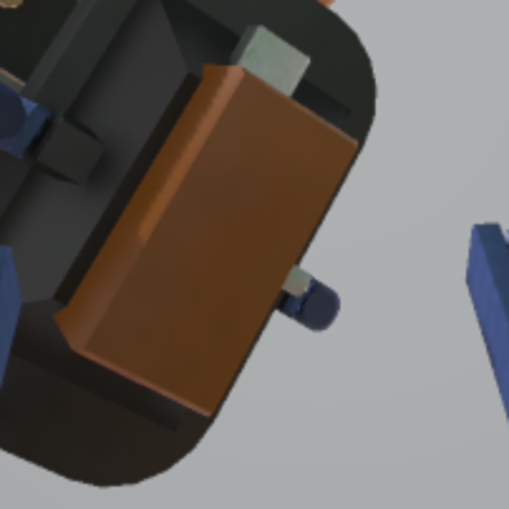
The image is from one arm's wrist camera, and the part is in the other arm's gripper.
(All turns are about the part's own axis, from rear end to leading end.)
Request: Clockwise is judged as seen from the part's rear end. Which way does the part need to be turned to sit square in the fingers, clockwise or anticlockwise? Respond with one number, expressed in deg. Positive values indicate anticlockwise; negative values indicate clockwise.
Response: 2
